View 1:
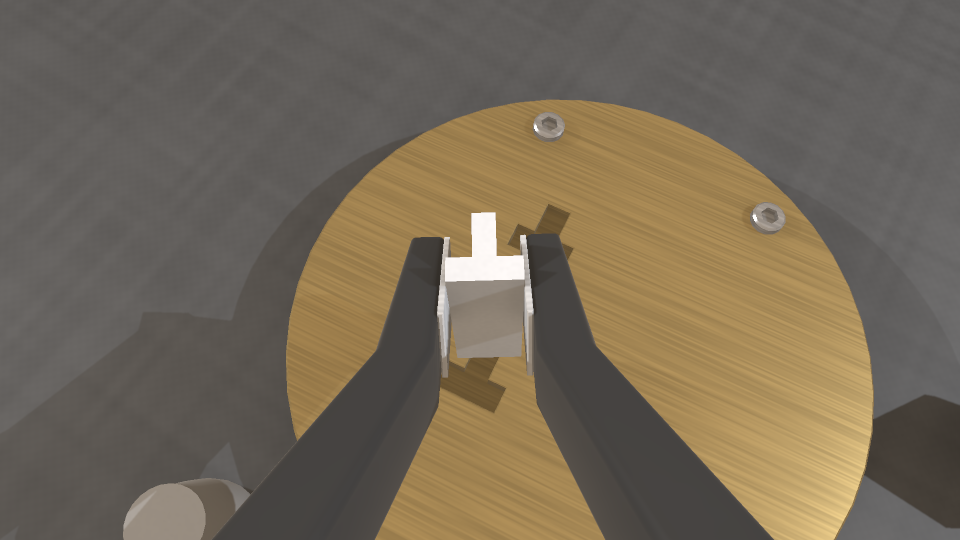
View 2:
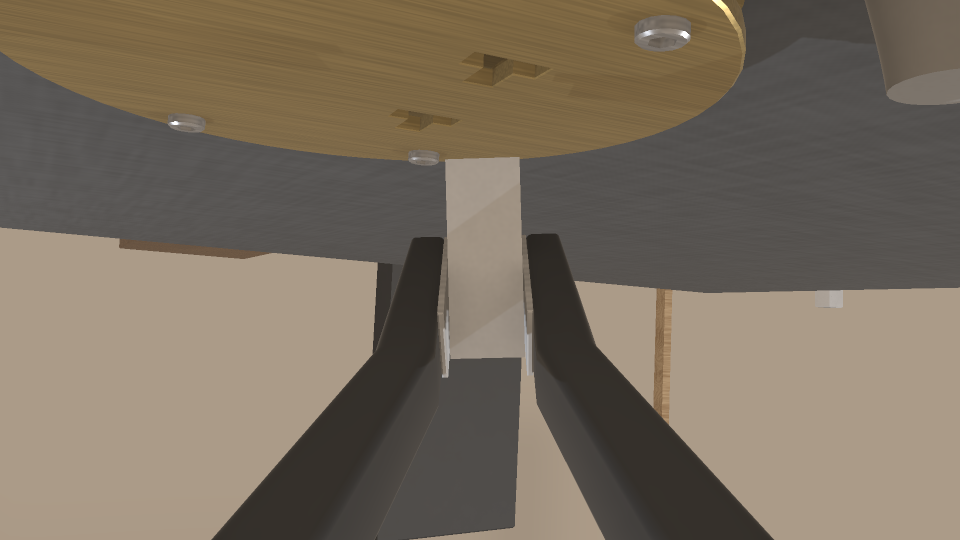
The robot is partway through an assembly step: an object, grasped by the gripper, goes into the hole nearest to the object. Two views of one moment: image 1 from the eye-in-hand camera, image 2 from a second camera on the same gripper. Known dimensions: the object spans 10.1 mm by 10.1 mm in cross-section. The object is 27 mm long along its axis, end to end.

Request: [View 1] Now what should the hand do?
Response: Swing the object's back end 5° right and 3° closer to the camera, pivoting on its tip. Turn it 27° clockwise, as seen from its back end. Shift the object 0.7 mm left and 3.3 mm closer to the camera. Then push it straight in.
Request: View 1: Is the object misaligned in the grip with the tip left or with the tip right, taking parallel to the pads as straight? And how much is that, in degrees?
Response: 0°
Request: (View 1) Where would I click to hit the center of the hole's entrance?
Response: x=478, y=369
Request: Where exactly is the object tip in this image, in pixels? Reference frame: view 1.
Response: x=488, y=327
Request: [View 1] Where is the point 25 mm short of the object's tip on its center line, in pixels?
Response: x=484, y=253
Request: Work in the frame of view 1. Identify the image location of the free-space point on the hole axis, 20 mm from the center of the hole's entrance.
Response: x=483, y=330
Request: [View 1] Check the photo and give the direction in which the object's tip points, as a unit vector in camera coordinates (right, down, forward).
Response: [0.04, 0.46, 0.89]
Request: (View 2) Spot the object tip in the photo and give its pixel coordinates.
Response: x=482, y=164
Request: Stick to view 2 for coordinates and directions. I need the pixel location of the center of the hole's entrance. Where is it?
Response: x=495, y=73
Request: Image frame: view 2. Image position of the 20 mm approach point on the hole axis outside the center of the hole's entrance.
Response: x=488, y=215
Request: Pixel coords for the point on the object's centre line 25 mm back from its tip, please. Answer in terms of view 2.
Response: x=487, y=340
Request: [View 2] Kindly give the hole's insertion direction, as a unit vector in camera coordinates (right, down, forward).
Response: [0.05, -1.00, 0.08]
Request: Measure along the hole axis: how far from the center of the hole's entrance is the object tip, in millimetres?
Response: 12.2 mm
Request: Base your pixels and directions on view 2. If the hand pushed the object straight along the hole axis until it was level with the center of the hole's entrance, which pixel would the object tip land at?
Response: x=486, y=80
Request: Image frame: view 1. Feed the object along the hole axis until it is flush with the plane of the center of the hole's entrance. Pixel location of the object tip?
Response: x=485, y=351
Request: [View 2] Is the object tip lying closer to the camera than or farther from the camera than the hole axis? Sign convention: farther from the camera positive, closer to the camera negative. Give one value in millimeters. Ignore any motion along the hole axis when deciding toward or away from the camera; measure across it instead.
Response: 3.2
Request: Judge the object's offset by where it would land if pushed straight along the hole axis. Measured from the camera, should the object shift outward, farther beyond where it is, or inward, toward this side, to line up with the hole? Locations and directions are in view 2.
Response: Inward
